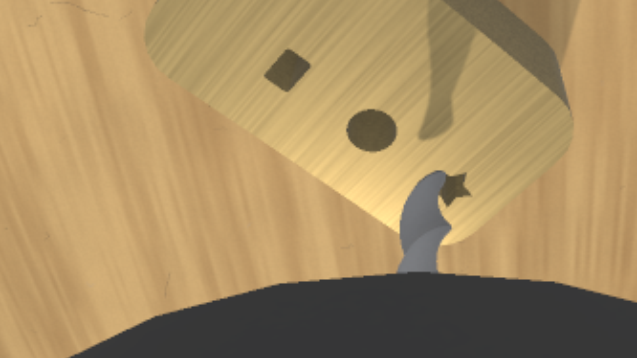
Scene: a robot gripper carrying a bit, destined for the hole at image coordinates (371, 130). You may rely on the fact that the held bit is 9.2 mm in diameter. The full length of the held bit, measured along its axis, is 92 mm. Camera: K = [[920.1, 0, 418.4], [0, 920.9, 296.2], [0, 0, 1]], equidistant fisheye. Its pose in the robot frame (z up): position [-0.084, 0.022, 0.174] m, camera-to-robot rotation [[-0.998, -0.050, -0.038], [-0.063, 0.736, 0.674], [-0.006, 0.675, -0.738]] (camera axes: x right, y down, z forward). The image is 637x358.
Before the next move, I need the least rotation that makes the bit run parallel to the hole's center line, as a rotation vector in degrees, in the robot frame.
[-11, -2, 0]

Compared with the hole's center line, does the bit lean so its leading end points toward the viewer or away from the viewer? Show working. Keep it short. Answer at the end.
Leading end at (427, 187)
30 mm back along its center line: (423, 262)
If it were straight, that would be at (428, 292)
The difference has a component of 26.8 px toward the viewer
At about 4.57 px/mm, that's 26.8 / 4.57 = 5.9 mm
Its rear end leans asin(5.9 / 30) = 11° that way, so its leading end points away from the viewer
=> Away

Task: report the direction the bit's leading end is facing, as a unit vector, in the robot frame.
[-0.04, 0.19, -0.98]

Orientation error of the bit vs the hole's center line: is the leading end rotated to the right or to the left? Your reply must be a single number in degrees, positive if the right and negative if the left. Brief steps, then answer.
Leading end at (427, 187)
30 mm back along its center line: (423, 262)
If it were straight, that would be at (428, 292)
The difference has a component of 6.1 px to the left
At about 6.06 px/mm, that's 6.1 / 6.06 = 1.0 mm
Its rear end leans asin(1.0 / 30) = 2° that way, so its leading end points to the right
=> 2

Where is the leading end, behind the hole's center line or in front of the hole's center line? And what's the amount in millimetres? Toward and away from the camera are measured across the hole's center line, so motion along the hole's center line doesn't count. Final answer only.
Behind, 8.1 mm

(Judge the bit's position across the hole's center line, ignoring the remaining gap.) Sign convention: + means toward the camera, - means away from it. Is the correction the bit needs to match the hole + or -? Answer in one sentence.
The correction is +.

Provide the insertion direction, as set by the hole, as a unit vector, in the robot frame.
[0.00, 0.00, -1.00]

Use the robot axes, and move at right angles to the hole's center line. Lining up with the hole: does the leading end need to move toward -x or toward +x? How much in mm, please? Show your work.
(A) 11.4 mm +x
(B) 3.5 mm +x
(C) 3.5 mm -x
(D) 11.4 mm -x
Move to the right ≈ -11.2 mm, along [-1.00, -0.02, 0.00]
Move away from the viewer ≈ -8.1 mm, along [-0.02, 1.00, 0.00]
x: -11.2 × -1.0 + -8.1 × -0.02 = 11.4 mm
=> A

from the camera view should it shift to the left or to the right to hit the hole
to the left
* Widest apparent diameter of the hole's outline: 50 px
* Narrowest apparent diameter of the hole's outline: 42 px
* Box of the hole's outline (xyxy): [346, 109, 397, 151]
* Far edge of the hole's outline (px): (371, 151)
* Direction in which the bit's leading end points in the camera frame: [0.03, -0.52, 0.86]
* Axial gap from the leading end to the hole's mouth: 6.6 mm
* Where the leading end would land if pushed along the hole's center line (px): (427, 167)
